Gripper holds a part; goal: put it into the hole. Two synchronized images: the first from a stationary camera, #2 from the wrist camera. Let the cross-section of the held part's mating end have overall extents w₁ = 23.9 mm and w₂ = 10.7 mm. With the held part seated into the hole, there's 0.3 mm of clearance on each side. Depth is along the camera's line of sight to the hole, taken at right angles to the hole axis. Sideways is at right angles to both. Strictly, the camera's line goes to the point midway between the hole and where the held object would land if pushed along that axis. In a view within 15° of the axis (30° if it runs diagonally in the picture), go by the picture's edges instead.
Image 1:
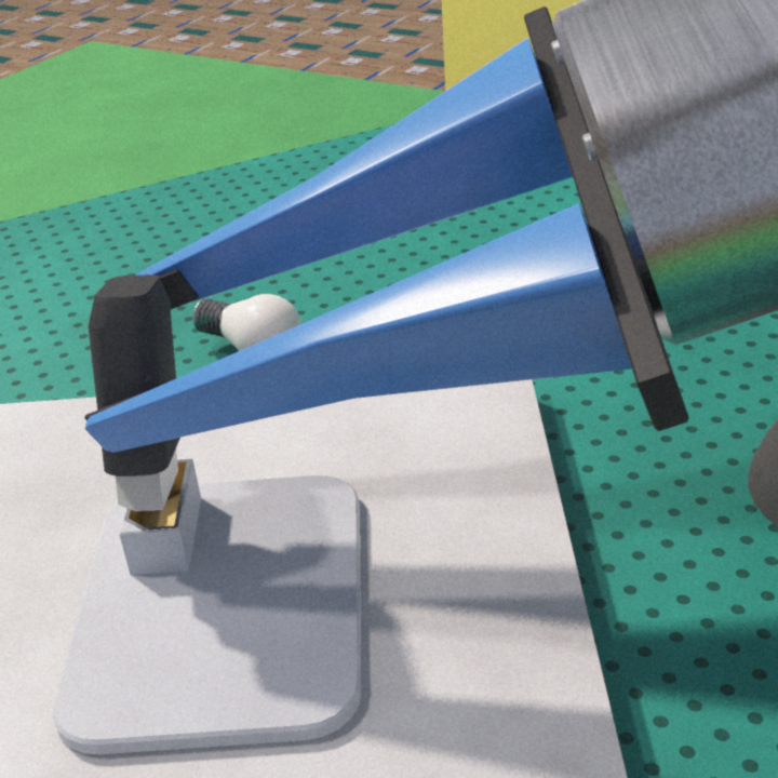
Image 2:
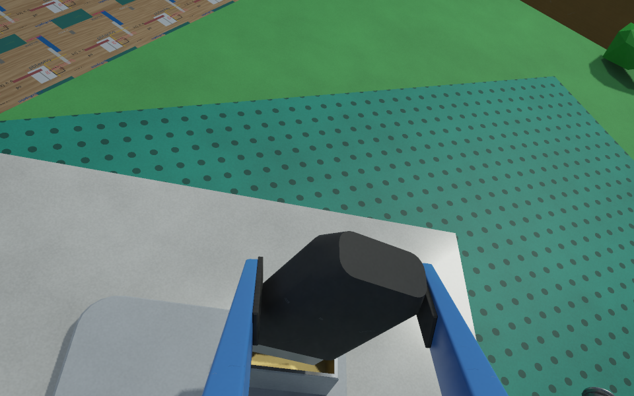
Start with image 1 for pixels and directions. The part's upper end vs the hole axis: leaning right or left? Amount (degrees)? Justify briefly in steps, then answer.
Lower end at [148, 490]
30 mm back along its center line: [136, 368]
If it were straight, that would be at [122, 385]
The difference has a component of 17.4 px right
At about 4.57 px/mm, that's 17.4 / 4.57 = 3.8 mm
Its upper end leans asin(3.8 / 30) = 7° that way, so its lower end points left
Final answer: Right, 7°

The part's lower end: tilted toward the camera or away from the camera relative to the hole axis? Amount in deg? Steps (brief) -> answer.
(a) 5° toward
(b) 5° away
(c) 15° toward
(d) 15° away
If it were straight, the part would be seen about 53° from end-on
It's seen about 68° from end-on
Its upper end leans 68 - 53 = 15° away from the camera, so its lower end points toward the camera
Final answer: c

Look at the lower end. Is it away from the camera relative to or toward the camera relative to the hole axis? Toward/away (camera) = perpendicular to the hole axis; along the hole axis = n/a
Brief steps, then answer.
Image 1: lower end at [148, 490], hole at [157, 494]
Image 2: lower end at [276, 338], hole at [293, 350]
Let g be the gap along the axis, d the offset away from image 1's camera, and s the offset to the right in image 1
s ≈ -1.9 mm
In image 1 it looks 1.2 mm out along the axis: 0.8 g + 0.61 d = 1.2
In image 2 it looks -5.7 mm across the axis (right is positive): 0.75 d + 0.67 s = -5.7
Solving: g = 6.0 mm, d = -5.9 mm
Final answer: Toward
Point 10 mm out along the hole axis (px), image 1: [149, 461]
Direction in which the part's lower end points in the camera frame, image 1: [0.03, 0.95, 0.30]
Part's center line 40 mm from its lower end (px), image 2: [359, 281]
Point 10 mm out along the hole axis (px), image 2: [301, 335]
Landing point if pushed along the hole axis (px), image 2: [272, 347]
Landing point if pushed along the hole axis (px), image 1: [152, 510]
